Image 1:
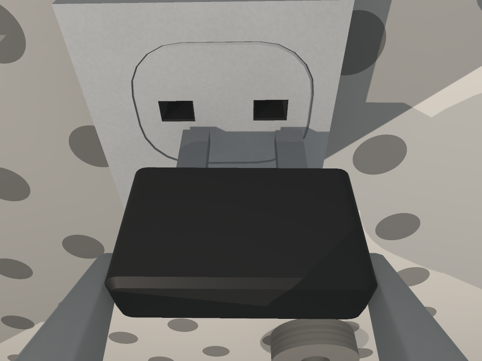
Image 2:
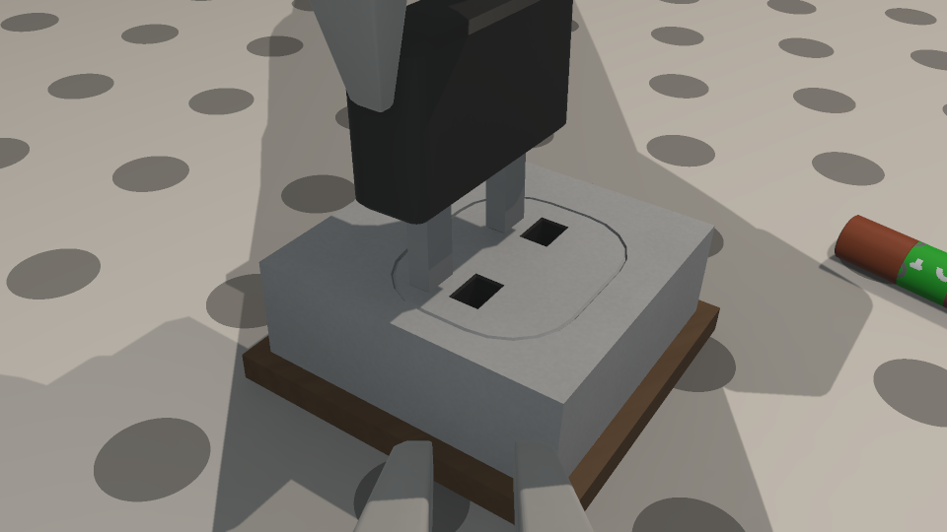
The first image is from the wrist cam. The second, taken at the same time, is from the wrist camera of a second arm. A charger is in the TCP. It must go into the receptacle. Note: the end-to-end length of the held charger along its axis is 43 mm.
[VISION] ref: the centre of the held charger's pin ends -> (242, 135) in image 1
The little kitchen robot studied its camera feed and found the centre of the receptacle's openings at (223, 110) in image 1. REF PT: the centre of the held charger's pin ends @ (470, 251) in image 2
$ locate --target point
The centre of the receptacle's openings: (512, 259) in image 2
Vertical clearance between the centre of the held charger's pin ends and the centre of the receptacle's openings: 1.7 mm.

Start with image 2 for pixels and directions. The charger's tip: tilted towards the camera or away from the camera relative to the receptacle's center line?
Towards
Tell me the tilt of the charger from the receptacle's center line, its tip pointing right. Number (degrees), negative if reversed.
2
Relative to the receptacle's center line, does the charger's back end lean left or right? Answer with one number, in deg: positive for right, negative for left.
-2
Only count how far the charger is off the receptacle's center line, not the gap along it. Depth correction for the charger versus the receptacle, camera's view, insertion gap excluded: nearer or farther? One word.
farther
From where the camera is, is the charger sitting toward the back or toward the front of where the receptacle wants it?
front
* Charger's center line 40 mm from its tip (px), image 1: (240, 287)
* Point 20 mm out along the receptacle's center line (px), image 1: (220, 167)
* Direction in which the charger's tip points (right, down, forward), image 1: [0.01, -0.73, 0.68]
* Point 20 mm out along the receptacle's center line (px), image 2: (519, 156)
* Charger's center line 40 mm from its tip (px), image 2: (467, 19)
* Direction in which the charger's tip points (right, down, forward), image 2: [0.01, 0.84, 0.55]
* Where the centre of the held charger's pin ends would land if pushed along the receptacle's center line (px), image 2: (469, 259)
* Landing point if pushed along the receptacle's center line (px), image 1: (242, 130)
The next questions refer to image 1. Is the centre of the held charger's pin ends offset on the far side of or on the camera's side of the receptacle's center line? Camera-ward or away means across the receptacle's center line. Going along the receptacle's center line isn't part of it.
Far side
